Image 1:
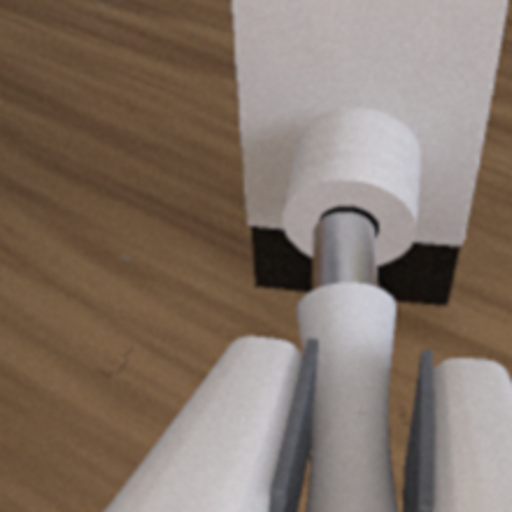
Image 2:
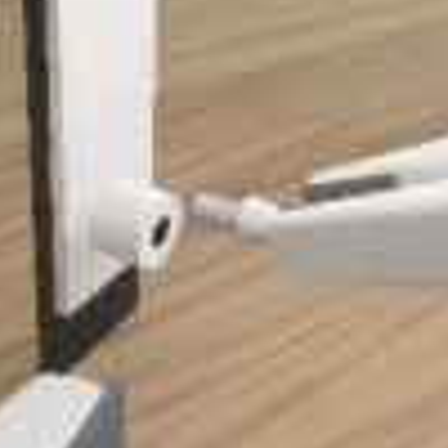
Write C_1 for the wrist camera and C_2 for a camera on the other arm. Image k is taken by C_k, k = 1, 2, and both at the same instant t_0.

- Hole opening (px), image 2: x=160, y=232
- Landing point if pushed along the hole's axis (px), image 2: x=161, y=194
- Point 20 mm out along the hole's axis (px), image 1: x=329, y=367
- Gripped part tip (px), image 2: x=197, y=206
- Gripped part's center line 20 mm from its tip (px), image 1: x=348, y=398
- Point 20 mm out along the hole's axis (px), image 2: x=244, y=262
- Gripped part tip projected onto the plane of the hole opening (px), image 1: x=351, y=173
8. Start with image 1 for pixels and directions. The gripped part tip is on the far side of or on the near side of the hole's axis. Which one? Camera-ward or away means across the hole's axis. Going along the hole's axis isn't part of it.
Near side
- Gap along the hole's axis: 8.6 mm
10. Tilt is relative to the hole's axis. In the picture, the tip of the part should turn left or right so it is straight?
right
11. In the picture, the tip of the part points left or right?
left
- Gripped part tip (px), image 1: x=343, y=230
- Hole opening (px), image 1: x=349, y=226
